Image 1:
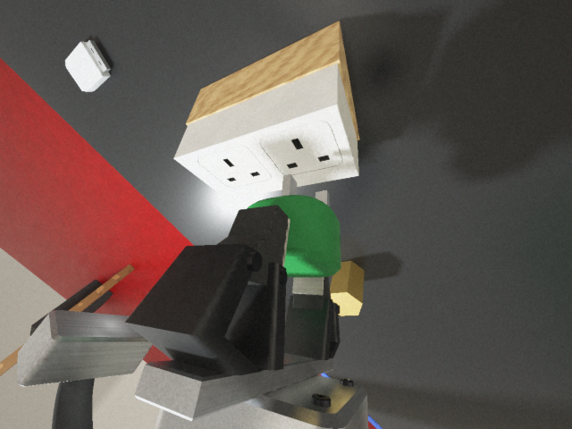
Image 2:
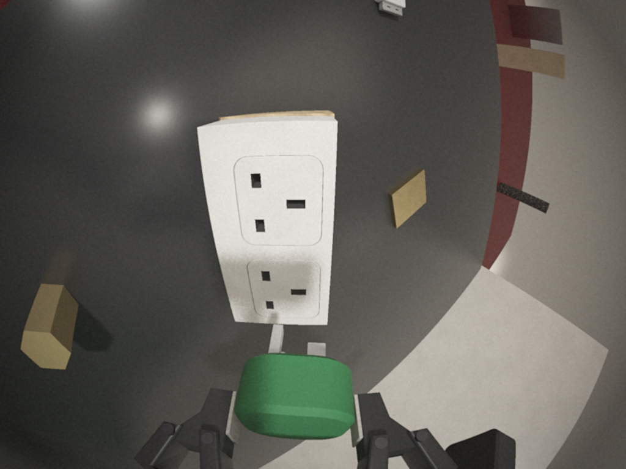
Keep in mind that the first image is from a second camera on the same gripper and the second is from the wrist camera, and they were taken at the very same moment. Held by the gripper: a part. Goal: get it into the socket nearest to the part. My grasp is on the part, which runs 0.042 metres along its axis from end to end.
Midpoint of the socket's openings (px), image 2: (284, 291)
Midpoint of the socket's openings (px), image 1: (302, 152)
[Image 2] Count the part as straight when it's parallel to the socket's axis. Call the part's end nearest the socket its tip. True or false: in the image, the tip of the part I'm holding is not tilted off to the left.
True
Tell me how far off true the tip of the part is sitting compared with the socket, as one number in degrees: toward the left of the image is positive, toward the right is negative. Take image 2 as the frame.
-2°
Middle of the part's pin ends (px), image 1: (296, 186)
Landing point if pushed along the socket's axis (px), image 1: (300, 139)
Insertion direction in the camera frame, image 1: [0.11, -0.89, 0.45]
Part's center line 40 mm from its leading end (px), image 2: (293, 424)
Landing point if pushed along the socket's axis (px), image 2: (302, 296)
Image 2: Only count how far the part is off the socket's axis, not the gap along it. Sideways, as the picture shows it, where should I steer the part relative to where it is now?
Further left
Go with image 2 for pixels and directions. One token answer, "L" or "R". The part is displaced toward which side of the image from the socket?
R
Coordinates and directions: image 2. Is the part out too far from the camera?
Yes
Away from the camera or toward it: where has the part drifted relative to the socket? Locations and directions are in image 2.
Away from it
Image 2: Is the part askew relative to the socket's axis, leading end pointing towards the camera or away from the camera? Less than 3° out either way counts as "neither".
neither
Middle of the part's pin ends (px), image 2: (300, 343)
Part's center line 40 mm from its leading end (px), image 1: (290, 264)
